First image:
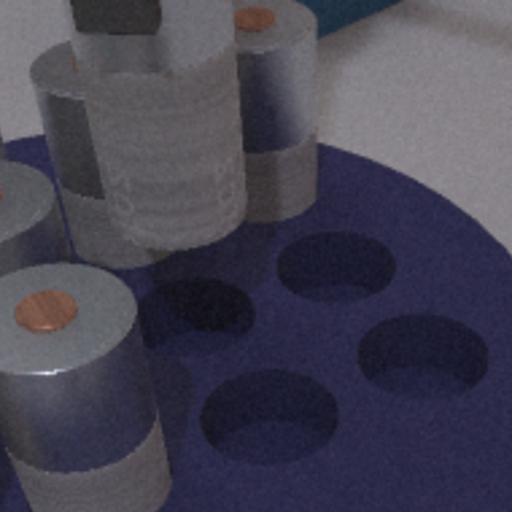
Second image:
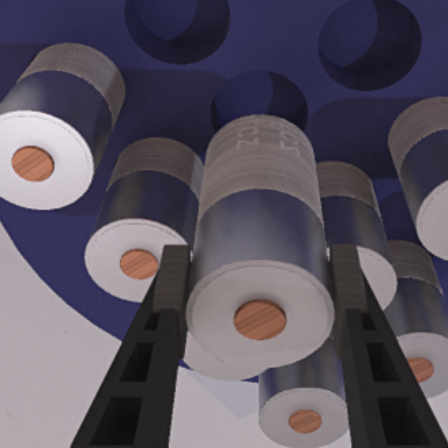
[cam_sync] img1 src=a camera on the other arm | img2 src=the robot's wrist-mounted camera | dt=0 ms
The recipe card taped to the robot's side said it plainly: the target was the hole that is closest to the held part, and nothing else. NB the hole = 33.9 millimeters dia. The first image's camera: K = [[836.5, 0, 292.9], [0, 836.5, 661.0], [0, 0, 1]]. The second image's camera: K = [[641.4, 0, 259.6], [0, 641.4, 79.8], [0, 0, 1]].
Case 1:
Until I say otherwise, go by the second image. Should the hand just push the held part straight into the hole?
Yes. It's lined up and straight, so push it straight in.
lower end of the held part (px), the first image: [178, 210]
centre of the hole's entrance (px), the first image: [192, 316]
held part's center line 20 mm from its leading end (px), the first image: [165, 121]
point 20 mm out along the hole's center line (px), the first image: [182, 245]
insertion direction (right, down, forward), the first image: [0.02, 0.53, 0.85]
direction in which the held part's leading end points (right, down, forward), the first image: [0.02, 0.53, 0.85]
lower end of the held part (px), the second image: [260, 161]
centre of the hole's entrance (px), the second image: [259, 114]
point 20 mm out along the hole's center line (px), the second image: [259, 146]
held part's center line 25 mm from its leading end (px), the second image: [260, 213]
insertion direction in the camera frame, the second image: [0.00, -0.45, 0.89]
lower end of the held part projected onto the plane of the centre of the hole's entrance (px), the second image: [260, 113]
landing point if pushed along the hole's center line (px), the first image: [193, 317]

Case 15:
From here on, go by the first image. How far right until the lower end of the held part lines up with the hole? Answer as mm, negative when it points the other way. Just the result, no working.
-0.2
